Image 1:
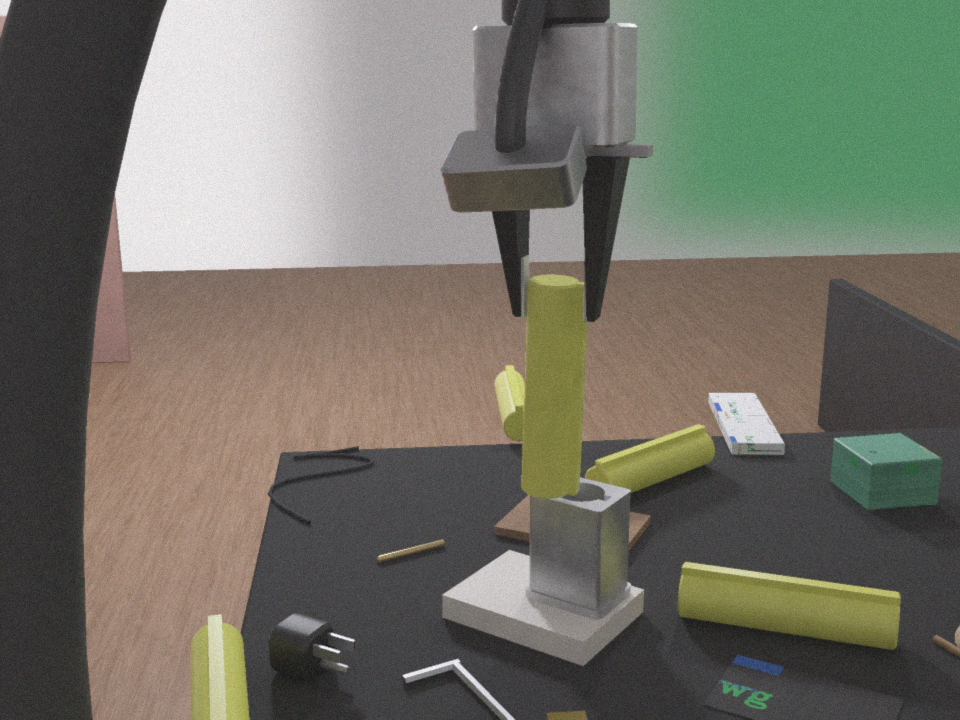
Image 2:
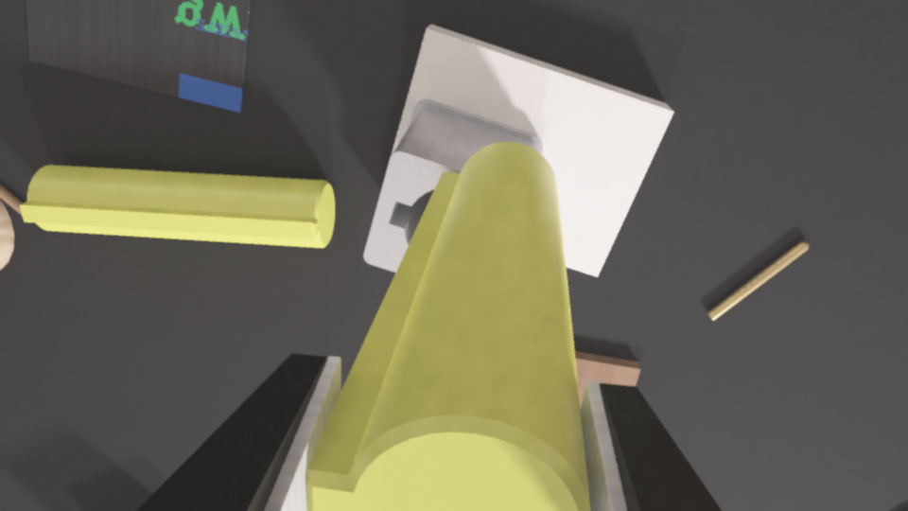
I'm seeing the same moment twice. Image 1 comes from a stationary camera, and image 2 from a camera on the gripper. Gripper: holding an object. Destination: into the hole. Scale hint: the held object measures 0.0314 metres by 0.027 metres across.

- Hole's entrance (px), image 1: (580, 491)
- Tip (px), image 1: (546, 489)
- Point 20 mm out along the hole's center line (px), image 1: (581, 458)
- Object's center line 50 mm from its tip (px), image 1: (549, 403)
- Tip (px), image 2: (507, 189)
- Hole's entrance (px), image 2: (451, 231)
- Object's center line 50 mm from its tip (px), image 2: (497, 265)
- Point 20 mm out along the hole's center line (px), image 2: (444, 260)
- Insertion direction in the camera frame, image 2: [0.09, -0.42, 0.90]
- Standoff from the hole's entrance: 6 mm
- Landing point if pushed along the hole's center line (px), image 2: (507, 182)
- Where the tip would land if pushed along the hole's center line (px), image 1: (545, 499)
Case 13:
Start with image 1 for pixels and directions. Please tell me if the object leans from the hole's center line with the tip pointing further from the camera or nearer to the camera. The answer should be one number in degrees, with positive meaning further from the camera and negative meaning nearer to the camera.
1
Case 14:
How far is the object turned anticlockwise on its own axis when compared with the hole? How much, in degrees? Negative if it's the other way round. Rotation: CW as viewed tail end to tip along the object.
13
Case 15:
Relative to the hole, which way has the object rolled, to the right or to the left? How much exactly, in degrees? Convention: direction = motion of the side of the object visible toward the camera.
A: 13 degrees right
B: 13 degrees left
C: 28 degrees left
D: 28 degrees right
A
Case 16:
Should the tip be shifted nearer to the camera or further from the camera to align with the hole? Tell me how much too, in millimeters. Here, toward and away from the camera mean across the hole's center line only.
Further, 11 mm
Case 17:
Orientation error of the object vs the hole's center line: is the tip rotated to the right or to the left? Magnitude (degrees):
Left, 2 degrees
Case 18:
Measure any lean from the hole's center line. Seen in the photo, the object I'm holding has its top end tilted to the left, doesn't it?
No
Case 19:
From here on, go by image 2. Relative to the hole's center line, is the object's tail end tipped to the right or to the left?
Left
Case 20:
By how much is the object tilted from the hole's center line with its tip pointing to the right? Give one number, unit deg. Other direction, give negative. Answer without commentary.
2
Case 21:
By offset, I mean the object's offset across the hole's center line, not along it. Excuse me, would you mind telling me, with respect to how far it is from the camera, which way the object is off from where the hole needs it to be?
Too near the camera
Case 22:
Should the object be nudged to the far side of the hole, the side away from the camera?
Yes
